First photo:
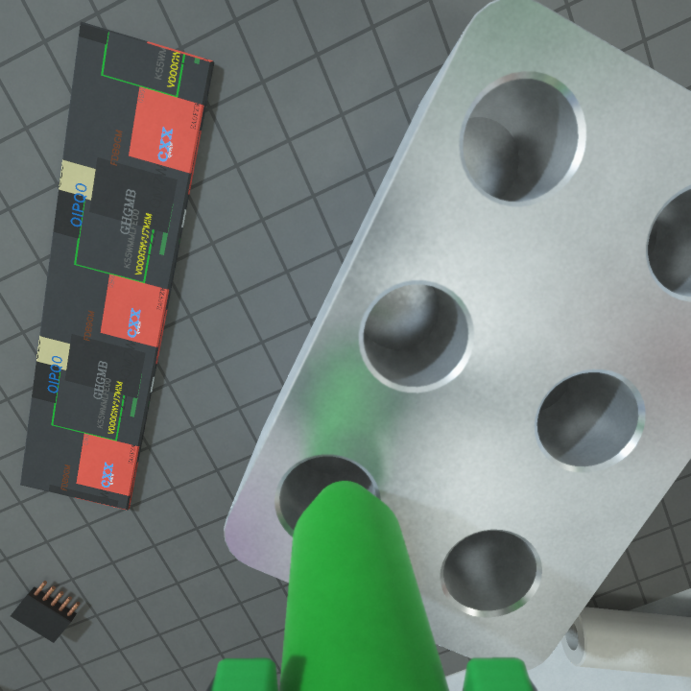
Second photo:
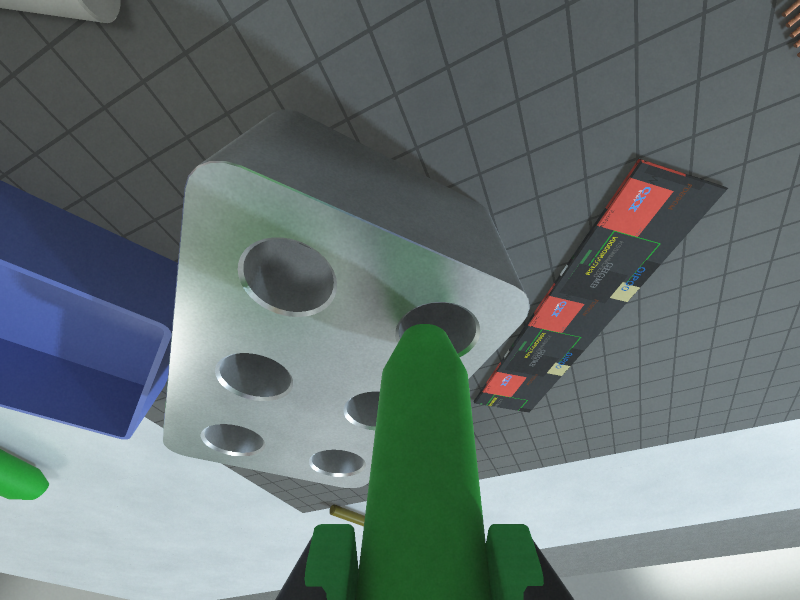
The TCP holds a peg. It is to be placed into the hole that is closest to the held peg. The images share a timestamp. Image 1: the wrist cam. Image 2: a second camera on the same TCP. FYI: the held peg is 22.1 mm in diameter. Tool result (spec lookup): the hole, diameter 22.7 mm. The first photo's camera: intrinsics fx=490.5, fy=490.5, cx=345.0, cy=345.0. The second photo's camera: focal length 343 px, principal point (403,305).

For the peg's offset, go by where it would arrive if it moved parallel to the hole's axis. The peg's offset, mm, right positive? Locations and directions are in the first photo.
4 mm
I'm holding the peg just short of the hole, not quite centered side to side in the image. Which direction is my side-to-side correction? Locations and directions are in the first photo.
Leftward.
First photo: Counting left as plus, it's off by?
-4 mm
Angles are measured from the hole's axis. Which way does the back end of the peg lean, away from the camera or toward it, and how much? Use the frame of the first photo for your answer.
Toward the camera, 3 degrees.
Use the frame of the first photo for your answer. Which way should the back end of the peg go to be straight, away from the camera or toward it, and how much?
Away from the camera, 3 degrees.
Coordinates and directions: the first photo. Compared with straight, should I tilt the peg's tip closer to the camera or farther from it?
Closer to the camera.
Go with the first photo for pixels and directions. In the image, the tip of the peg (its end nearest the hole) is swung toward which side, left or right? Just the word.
left
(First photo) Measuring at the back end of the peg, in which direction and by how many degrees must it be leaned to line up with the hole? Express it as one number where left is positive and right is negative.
+3°
